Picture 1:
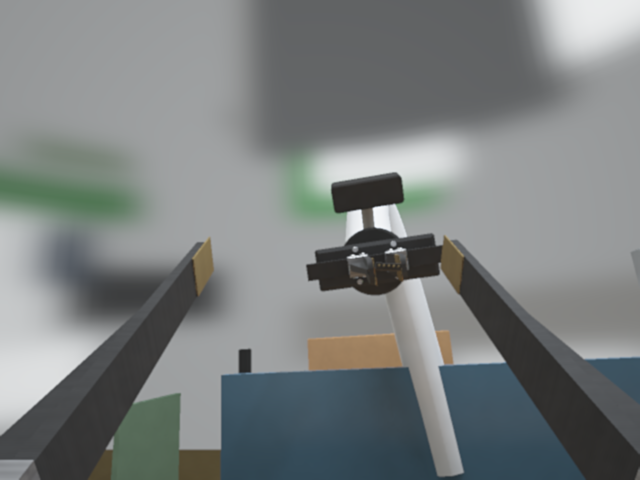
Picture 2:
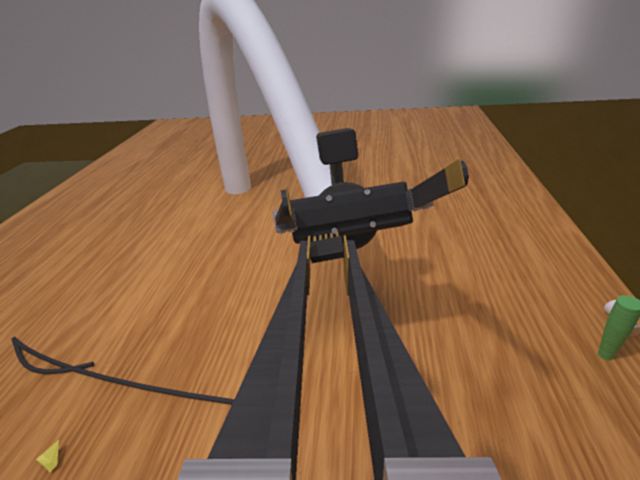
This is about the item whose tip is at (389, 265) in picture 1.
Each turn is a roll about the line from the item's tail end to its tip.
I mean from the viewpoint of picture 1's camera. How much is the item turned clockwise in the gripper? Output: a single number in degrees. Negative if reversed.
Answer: 11

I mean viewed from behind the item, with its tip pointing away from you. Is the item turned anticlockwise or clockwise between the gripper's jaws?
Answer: Anticlockwise

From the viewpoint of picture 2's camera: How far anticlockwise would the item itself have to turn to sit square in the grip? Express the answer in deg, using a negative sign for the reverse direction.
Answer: -11

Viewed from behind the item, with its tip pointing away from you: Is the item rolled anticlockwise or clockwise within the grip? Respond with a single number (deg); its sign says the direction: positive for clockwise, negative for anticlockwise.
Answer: -11
